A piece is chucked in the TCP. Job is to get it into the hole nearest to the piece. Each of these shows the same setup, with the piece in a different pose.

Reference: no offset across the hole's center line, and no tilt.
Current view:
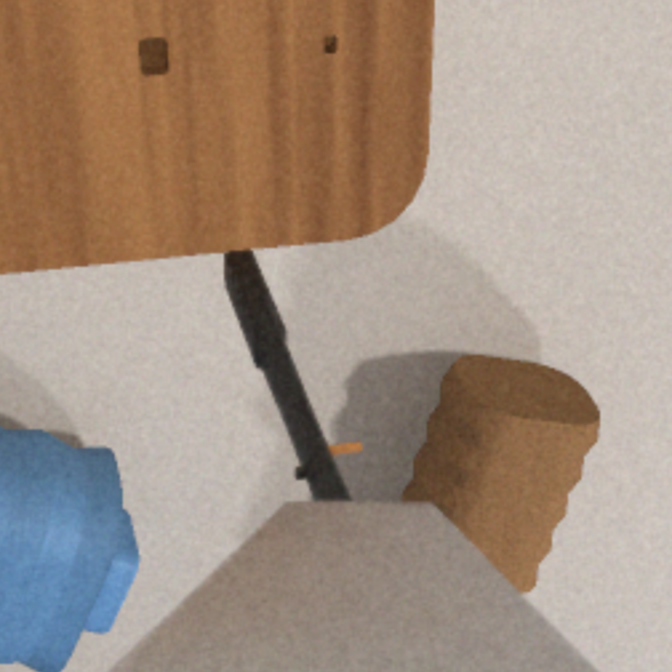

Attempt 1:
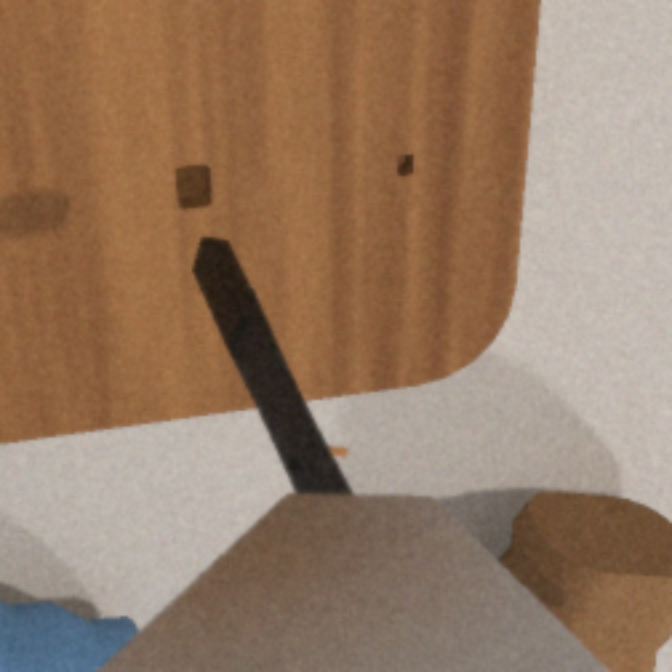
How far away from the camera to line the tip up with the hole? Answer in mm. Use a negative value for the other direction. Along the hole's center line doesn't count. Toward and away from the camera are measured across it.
-0.1

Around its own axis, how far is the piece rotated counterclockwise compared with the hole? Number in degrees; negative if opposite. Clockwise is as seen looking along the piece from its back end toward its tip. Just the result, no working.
-18

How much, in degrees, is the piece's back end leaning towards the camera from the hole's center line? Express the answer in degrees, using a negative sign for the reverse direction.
-2

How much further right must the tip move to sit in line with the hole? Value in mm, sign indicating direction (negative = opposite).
1.3

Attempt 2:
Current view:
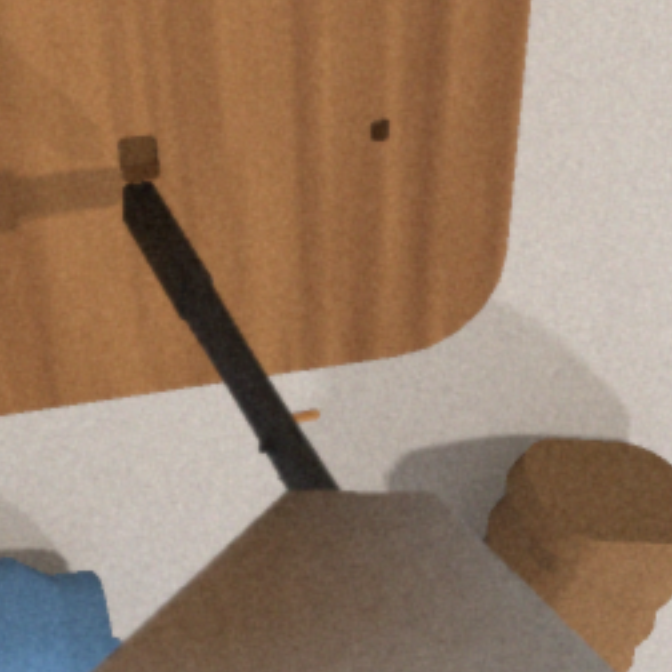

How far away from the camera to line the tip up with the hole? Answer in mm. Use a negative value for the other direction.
-2.0

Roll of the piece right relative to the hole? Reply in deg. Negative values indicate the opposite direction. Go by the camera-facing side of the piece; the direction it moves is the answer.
7

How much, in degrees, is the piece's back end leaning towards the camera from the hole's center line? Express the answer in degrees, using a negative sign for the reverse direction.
-2

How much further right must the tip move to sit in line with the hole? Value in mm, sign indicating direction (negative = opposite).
1.0

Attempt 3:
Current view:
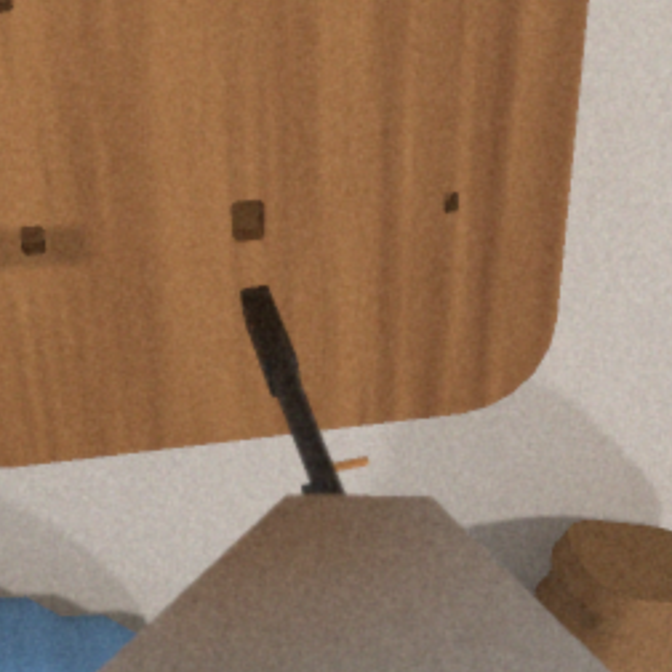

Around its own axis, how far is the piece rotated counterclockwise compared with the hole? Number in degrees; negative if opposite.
6

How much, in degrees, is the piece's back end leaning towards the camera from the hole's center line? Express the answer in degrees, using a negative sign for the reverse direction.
3

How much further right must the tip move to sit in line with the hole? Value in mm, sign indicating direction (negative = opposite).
2.3

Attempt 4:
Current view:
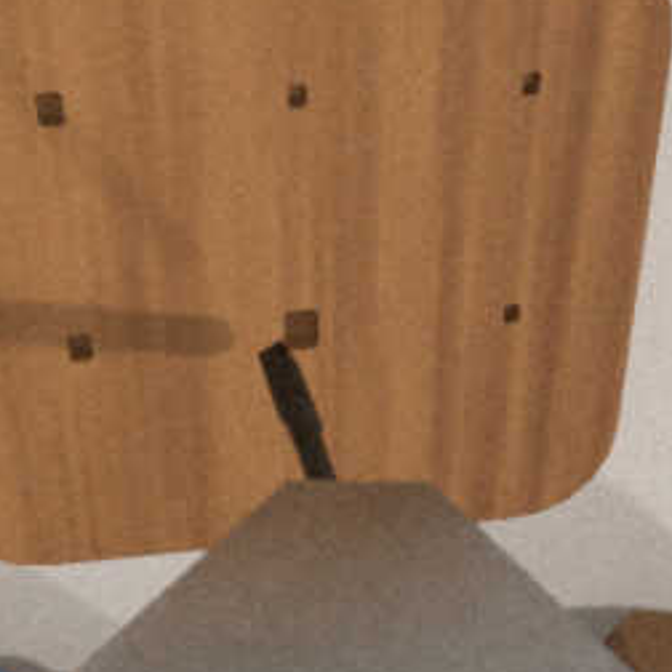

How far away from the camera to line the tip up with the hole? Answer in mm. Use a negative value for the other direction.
0.7

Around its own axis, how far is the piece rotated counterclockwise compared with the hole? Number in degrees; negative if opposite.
30

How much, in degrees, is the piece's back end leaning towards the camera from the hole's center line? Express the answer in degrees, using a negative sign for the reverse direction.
9

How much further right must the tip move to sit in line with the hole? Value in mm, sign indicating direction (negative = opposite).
2.8

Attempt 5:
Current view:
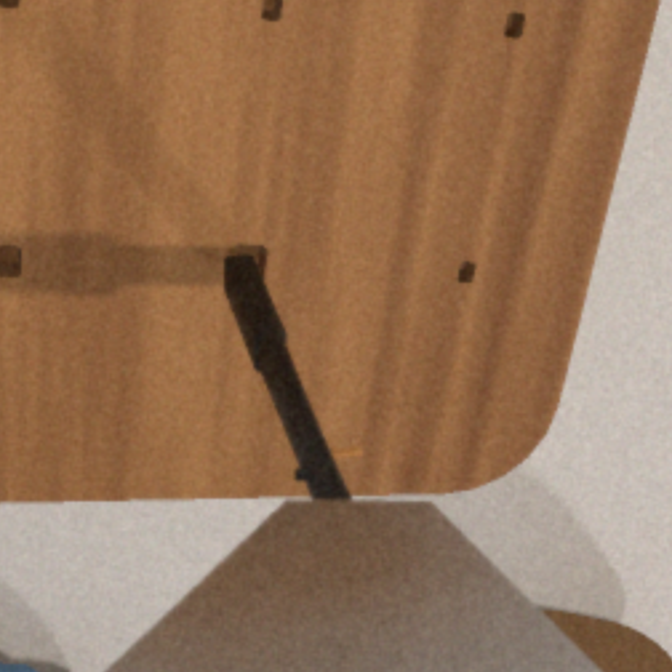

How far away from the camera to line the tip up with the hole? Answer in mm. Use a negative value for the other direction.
0.4

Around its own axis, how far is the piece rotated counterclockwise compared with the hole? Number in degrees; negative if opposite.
5

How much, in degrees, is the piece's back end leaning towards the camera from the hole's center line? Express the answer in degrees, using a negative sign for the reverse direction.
0

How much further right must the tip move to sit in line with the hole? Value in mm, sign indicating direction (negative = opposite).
0.9

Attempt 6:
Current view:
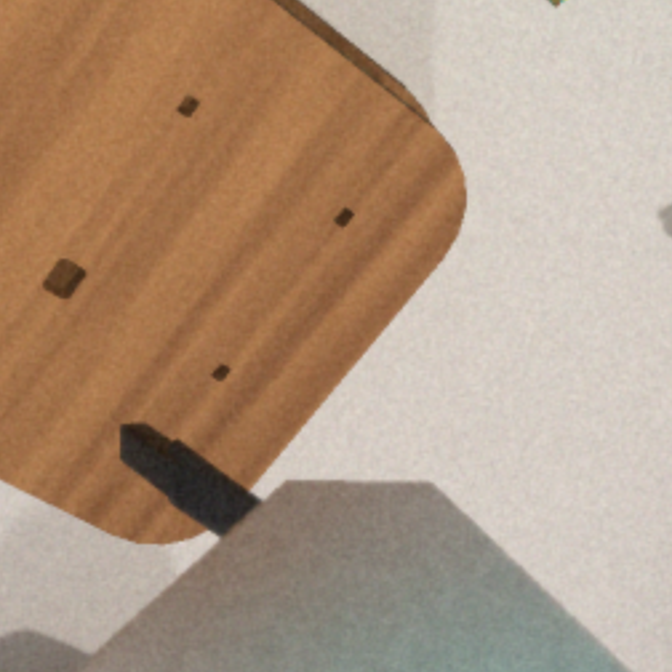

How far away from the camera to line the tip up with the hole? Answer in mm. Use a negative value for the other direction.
-2.0

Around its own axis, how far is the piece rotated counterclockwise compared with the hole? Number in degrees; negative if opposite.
31

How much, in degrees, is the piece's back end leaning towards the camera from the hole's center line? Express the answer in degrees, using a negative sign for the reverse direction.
15

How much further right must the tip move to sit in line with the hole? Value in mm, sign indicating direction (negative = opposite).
-3.2

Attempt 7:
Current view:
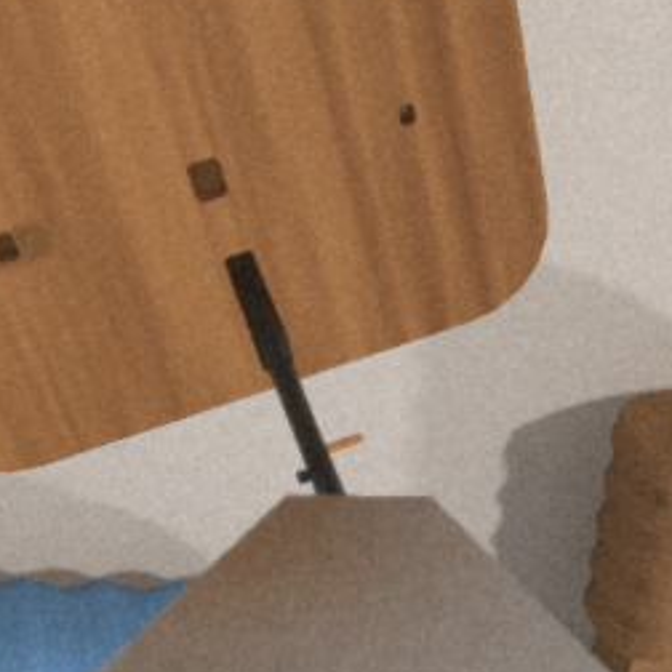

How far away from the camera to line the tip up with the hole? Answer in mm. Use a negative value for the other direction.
0.0

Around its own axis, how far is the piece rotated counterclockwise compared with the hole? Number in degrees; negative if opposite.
0

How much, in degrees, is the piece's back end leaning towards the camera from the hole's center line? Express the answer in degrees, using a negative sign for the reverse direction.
0

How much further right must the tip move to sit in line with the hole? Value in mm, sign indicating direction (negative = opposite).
0.0
